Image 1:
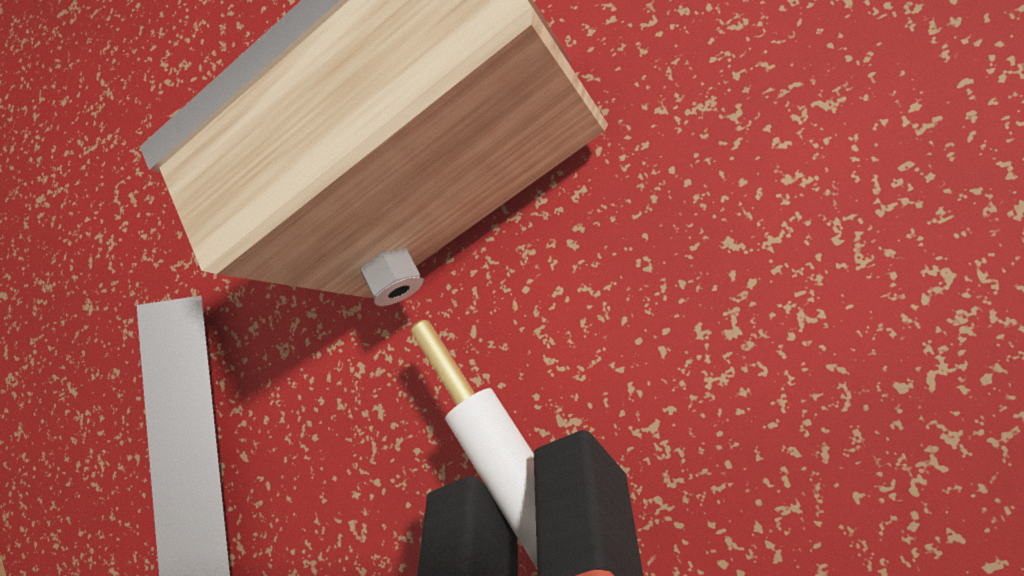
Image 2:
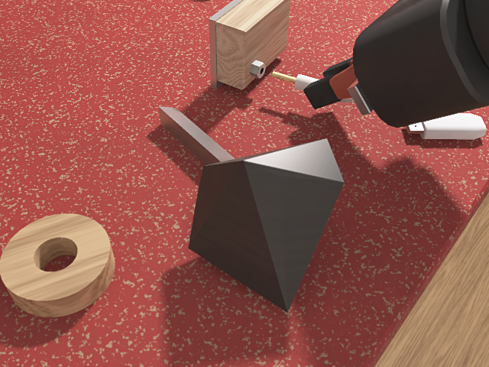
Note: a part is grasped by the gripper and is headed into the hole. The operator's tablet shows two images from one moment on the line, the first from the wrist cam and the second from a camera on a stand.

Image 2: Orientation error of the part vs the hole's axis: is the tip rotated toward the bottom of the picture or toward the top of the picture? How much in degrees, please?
3° down

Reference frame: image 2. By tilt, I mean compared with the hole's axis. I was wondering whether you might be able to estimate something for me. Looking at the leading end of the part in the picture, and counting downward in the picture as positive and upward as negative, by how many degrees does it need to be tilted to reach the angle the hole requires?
-3°

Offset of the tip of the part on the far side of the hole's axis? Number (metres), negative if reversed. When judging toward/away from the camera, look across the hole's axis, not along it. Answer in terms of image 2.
0.0004

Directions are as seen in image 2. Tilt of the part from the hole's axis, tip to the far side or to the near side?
near side

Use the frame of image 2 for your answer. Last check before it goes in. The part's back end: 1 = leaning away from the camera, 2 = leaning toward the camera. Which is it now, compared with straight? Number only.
1
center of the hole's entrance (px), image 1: x=398, y=291
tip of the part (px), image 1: x=418, y=324
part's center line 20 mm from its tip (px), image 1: x=474, y=413
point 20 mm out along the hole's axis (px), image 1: x=445, y=382
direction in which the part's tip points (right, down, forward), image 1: [-0.55, -0.78, 0.30]
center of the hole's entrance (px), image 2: x=261, y=70
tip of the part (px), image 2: x=272, y=74
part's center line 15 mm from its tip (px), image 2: x=293, y=80
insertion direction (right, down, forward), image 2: [-0.85, -0.39, 0.35]
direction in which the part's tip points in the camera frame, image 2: [-0.90, -0.33, 0.30]
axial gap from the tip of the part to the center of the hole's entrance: 0.0077 m
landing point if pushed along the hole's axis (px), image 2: x=262, y=70
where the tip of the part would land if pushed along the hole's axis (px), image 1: x=401, y=290
